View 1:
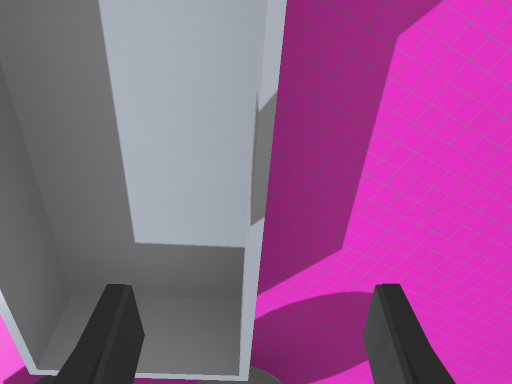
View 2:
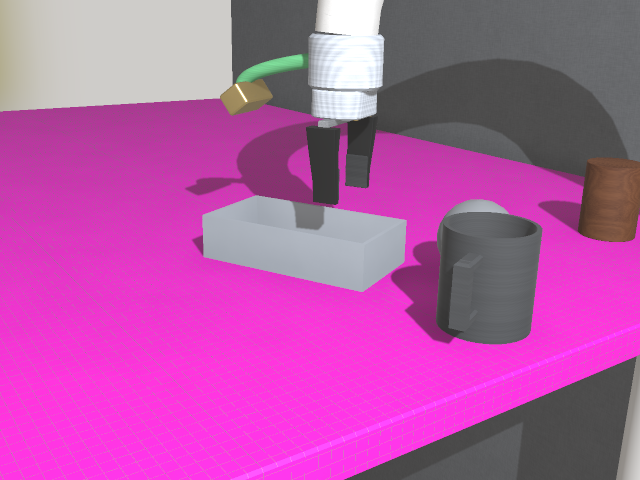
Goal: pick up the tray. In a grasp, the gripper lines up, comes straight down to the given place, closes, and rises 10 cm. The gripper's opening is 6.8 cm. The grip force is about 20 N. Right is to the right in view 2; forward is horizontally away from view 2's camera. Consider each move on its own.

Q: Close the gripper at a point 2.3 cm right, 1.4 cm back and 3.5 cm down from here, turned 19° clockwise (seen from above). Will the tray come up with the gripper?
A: Yes.

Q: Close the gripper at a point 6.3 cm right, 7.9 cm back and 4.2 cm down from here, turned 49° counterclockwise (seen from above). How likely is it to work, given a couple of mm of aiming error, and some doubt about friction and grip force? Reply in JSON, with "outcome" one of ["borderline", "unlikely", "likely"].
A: {"outcome": "unlikely"}

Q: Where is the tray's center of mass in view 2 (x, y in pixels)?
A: (303, 245)

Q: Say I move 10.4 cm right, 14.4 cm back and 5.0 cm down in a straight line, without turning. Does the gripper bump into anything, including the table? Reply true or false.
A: true

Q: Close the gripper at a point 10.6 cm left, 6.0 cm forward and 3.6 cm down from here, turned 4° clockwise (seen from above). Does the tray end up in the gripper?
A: No.

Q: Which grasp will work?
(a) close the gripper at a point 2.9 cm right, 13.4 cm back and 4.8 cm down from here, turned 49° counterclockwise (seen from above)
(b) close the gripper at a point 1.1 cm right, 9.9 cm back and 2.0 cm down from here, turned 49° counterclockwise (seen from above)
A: (b)
